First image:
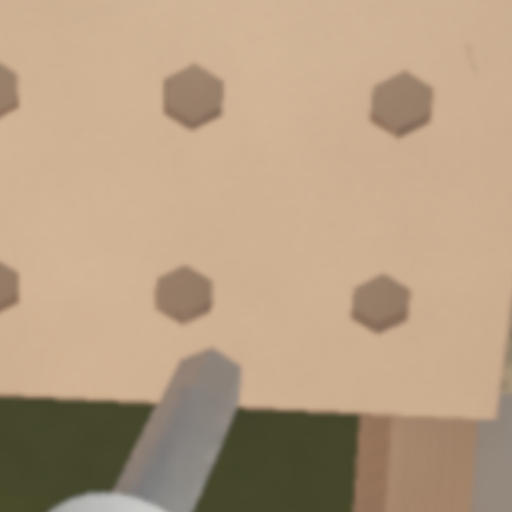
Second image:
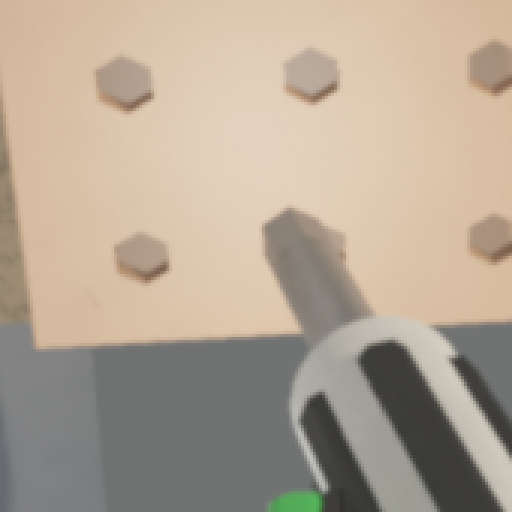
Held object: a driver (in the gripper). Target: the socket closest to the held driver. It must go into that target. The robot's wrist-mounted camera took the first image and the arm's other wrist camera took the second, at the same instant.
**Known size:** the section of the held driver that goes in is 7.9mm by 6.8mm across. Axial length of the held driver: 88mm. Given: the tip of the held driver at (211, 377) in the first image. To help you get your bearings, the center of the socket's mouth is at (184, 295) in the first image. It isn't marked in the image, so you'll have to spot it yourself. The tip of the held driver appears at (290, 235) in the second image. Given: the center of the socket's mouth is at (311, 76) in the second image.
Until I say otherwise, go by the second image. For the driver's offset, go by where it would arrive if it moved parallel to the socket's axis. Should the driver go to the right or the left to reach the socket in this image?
The right
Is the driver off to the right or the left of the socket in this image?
The left
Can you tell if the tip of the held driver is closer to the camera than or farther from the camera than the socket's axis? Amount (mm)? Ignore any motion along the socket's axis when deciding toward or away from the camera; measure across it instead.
5.8 mm farther
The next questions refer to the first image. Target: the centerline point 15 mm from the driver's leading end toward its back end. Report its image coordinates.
(181, 440)
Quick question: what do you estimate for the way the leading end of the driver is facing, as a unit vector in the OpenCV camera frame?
[0.28, -0.54, 0.79]
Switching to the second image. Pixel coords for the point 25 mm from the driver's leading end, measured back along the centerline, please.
(338, 323)
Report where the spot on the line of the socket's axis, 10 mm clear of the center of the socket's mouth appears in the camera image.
(315, 103)
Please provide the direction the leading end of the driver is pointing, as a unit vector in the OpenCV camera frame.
[-0.29, -0.46, 0.84]
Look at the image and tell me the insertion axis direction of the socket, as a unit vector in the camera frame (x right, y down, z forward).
[-0.13, -0.50, 0.86]
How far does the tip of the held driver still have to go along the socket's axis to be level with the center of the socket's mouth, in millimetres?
37.1 mm
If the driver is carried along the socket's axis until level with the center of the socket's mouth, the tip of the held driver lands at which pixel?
(280, 121)
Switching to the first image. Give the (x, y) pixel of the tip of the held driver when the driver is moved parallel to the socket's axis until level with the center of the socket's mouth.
(222, 251)
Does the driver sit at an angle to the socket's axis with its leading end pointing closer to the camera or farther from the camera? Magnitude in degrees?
2° closer
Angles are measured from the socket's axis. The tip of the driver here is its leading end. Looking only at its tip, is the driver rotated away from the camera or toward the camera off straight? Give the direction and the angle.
Toward the camera, 2°
